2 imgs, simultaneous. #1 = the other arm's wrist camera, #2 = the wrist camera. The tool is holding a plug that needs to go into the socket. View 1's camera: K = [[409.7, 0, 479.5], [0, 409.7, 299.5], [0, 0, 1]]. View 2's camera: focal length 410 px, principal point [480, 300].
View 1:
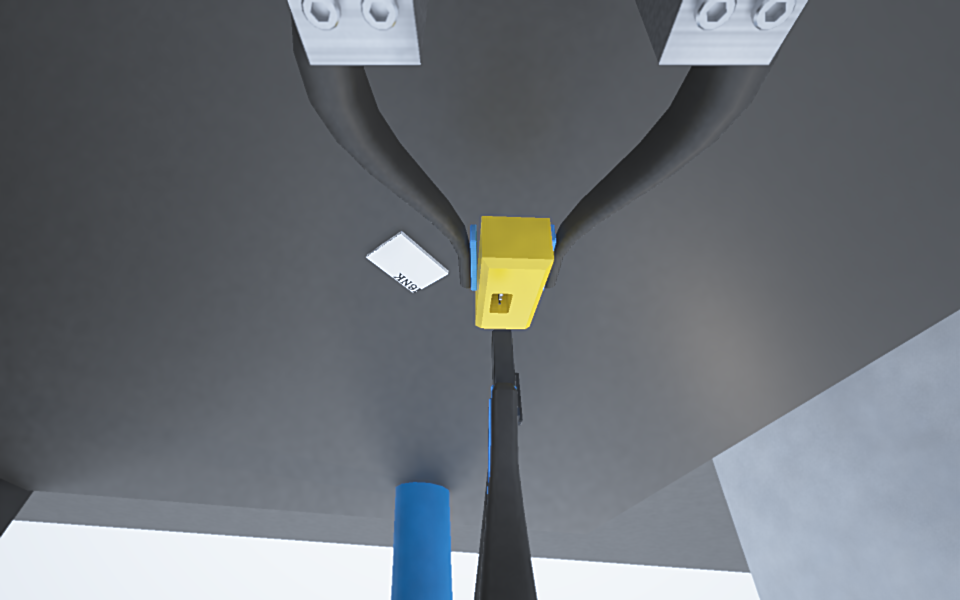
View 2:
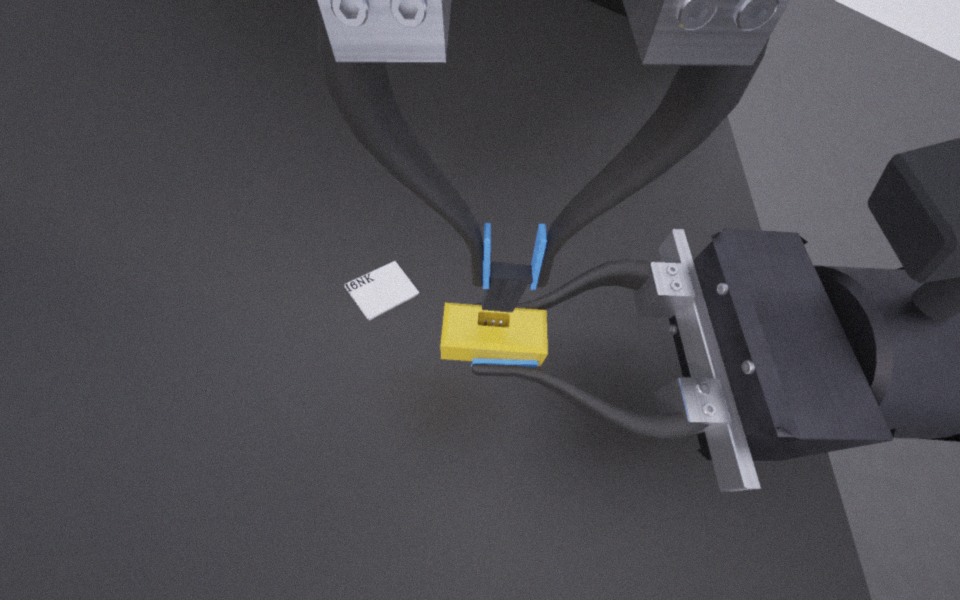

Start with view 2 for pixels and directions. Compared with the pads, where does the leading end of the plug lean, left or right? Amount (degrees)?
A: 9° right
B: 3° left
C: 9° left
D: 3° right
C
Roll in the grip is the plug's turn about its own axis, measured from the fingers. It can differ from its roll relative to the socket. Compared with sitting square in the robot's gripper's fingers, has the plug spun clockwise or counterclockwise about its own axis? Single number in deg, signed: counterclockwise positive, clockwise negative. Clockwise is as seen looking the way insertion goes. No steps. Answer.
0
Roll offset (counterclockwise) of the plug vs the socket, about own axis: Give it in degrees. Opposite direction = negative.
2
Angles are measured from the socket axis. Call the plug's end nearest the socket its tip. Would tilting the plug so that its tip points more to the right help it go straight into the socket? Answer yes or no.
yes
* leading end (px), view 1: [500, 339]
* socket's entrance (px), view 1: [500, 303]
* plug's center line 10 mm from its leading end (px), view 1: [502, 370]
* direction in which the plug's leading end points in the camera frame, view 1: [-0.03, -0.83, 0.56]
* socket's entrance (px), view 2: [493, 319]
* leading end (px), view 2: [497, 305]
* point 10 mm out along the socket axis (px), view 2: [496, 307]
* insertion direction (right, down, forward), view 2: [-0.07, 0.48, 0.88]
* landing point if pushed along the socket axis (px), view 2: [494, 319]
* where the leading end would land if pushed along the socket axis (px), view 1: [499, 303]
